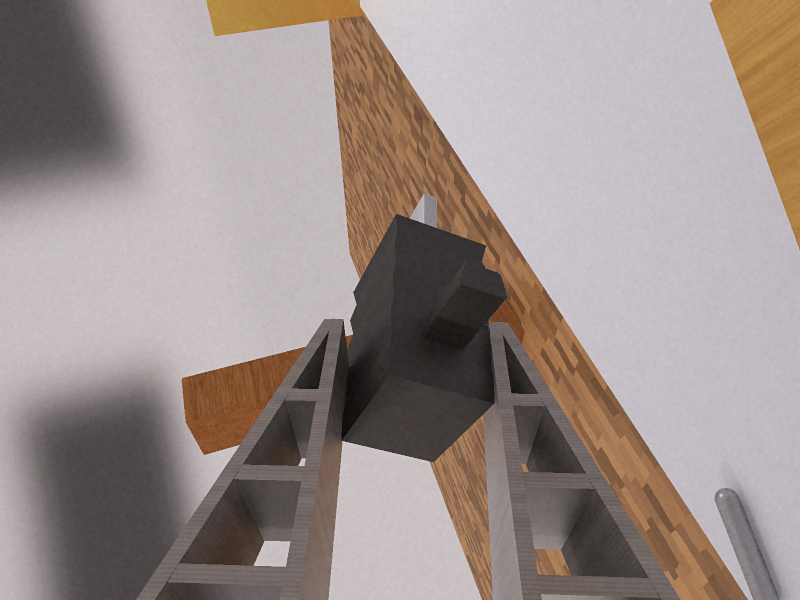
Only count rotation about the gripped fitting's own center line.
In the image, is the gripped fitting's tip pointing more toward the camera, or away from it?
Away
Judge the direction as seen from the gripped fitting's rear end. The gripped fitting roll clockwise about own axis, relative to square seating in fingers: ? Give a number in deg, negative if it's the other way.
24
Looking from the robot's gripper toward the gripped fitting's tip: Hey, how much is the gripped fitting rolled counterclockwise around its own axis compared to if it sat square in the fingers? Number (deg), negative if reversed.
-24
